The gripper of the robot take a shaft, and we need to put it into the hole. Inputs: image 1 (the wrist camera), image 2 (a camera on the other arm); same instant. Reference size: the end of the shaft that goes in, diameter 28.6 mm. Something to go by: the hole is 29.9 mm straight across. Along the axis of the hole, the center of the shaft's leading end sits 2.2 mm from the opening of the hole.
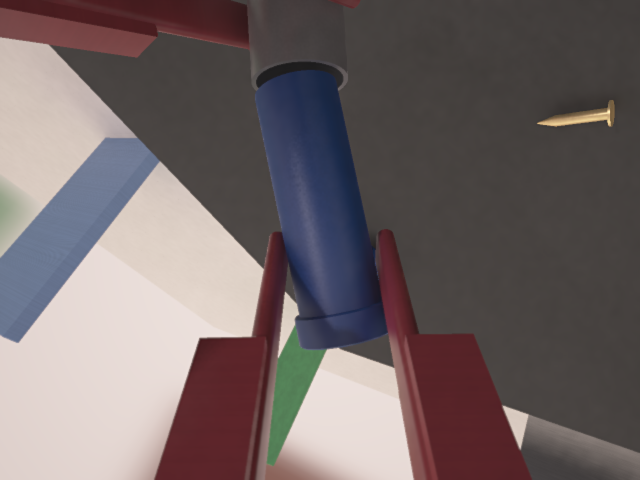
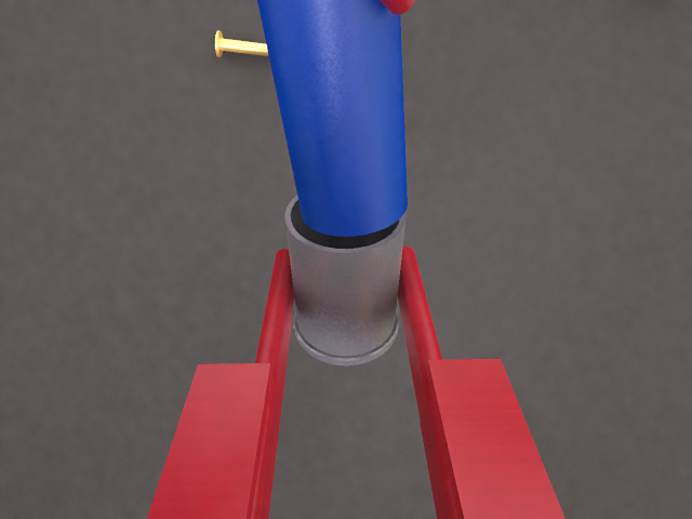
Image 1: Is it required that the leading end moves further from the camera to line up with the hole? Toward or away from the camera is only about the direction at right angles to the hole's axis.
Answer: No
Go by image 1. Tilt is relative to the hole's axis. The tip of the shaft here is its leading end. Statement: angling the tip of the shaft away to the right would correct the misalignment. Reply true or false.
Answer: true
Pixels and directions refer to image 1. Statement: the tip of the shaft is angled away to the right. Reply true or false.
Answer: false
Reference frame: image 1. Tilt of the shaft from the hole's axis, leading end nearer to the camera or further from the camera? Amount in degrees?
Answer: 0.9° further
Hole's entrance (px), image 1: (300, 82)
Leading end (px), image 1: (295, 91)
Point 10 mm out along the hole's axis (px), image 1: (301, 111)
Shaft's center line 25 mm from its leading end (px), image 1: (310, 161)
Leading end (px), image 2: (354, 206)
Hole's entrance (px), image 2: (345, 212)
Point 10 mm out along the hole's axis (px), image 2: (345, 181)
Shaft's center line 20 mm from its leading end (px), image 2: (345, 134)
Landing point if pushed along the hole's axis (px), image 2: (354, 212)
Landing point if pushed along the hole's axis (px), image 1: (295, 84)
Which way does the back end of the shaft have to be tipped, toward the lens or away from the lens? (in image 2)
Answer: Toward the lens
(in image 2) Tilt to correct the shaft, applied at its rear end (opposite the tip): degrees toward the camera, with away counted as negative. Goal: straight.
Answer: 5.3°
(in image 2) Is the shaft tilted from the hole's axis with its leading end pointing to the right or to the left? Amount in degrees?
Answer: 6.4° right
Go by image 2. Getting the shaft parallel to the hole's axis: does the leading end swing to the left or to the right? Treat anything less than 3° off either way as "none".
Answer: Left
